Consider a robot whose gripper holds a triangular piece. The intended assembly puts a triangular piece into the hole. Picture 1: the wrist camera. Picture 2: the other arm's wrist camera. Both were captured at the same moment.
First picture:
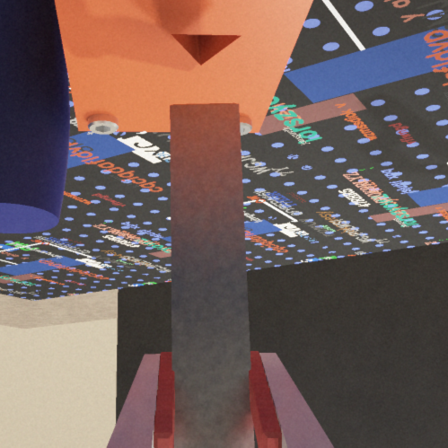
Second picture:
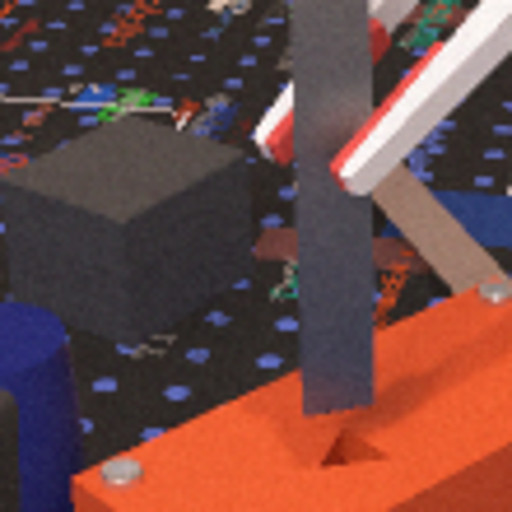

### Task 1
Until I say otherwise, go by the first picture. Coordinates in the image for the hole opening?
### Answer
[204, 45]
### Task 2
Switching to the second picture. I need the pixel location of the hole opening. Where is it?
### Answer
[351, 451]
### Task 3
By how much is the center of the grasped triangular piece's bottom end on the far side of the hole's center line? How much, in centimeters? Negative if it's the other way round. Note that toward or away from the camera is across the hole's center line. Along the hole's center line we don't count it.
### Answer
-0.2
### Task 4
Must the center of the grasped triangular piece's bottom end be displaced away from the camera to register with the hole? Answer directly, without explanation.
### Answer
yes
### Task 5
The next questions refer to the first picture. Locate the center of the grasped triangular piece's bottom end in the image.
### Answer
[203, 111]
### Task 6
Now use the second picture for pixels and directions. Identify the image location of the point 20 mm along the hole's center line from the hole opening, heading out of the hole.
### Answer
[349, 339]
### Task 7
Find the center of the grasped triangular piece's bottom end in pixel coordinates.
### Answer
[333, 401]
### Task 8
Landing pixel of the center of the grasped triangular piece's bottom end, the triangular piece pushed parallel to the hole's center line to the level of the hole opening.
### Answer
[334, 459]
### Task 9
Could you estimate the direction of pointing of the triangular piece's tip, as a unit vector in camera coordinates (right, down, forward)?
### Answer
[0.00, 0.89, 0.45]
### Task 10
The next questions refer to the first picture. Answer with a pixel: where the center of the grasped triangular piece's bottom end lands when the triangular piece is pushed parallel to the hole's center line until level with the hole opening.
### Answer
[202, 56]
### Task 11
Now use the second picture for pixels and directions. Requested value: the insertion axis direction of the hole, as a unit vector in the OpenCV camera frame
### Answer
[0.00, 0.89, 0.45]
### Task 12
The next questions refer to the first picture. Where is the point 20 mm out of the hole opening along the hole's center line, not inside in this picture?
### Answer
[207, 156]
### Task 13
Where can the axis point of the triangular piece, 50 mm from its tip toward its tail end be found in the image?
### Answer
[212, 427]
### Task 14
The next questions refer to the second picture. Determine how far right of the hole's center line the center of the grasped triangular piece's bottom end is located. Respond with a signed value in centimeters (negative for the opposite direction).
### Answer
-0.3
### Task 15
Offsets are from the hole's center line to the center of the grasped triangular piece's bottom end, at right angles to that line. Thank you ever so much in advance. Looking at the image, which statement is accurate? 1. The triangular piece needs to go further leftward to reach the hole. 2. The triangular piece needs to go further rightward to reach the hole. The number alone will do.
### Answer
2
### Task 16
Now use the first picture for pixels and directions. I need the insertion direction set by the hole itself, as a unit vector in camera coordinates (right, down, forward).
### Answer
[-0.01, -0.94, 0.33]
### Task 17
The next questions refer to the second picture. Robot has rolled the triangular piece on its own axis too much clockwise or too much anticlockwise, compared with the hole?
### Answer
anticlockwise
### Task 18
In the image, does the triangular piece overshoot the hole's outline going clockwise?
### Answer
No.
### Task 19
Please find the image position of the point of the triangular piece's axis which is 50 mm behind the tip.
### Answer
[326, 99]
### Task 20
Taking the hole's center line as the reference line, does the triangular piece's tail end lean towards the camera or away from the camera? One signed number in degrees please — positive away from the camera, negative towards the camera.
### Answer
0.0
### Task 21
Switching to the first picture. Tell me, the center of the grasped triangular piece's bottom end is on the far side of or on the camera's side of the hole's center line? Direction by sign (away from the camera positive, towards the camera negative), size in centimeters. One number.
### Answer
+0.3
